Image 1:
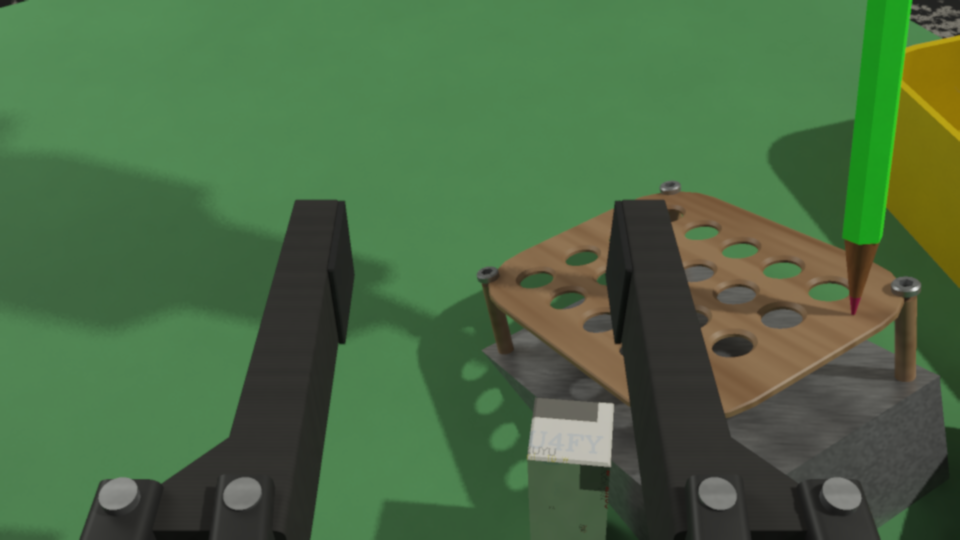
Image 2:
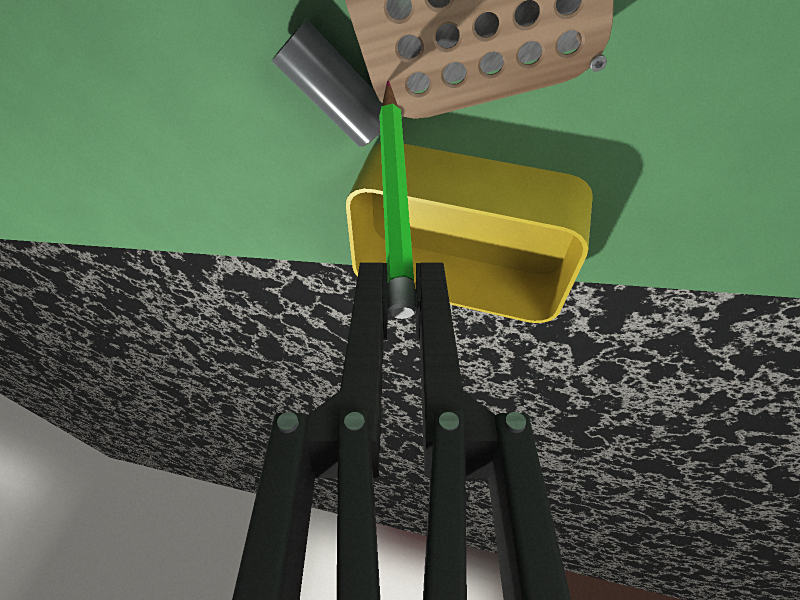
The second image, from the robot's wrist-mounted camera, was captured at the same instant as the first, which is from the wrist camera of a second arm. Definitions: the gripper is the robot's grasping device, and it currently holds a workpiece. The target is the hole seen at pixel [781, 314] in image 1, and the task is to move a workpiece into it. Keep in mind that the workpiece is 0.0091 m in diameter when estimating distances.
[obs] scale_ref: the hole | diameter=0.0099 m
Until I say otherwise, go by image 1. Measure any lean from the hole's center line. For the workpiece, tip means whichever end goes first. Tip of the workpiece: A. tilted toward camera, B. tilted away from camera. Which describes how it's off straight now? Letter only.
A

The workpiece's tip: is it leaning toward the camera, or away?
toward

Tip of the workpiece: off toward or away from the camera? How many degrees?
Toward, 6°

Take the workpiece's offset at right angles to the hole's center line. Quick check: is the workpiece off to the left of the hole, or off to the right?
It's off to the right.

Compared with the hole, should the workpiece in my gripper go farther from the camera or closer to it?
It should go farther from the camera.

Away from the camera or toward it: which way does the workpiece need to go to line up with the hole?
away

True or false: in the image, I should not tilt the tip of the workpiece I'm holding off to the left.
True

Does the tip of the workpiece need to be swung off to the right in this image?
Yes.

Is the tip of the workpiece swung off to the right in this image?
No.
